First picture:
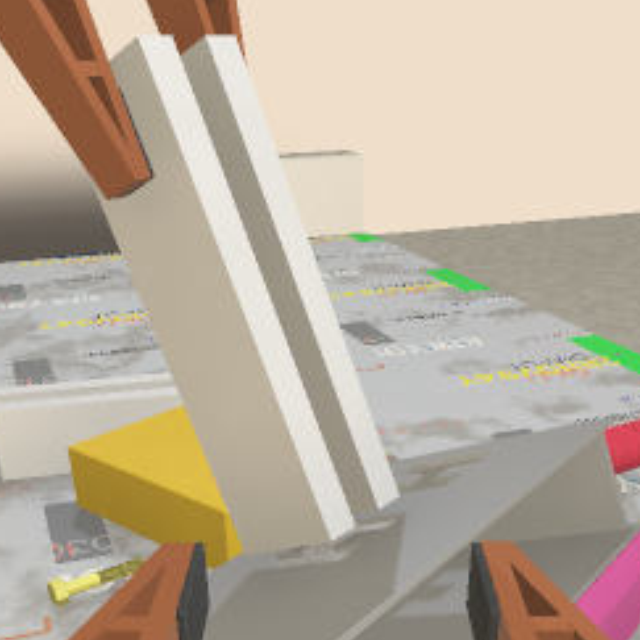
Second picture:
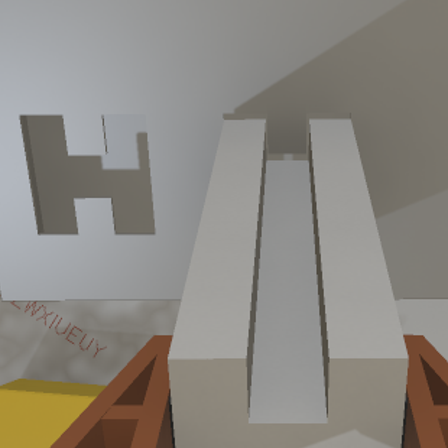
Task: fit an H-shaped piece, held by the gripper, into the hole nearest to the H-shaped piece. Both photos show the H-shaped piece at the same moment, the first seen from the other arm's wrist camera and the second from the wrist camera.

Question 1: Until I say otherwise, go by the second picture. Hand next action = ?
It's lined up and straight, so guide it straight in.
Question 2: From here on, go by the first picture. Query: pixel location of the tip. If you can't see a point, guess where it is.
(323, 526)
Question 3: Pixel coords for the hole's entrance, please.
(328, 541)
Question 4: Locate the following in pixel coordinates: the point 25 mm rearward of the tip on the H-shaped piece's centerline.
(288, 435)
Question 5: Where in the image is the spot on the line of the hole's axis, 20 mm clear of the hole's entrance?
(302, 469)
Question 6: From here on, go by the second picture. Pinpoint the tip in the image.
(287, 180)
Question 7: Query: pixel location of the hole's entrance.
(287, 175)
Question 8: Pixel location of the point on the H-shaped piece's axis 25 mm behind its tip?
(287, 217)
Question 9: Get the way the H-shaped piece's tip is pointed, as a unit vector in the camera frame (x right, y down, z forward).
[0.01, -0.52, 0.85]
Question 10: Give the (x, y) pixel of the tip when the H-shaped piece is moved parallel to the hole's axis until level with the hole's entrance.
(287, 175)
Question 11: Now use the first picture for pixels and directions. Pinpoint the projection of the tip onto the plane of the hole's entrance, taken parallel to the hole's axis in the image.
(328, 541)
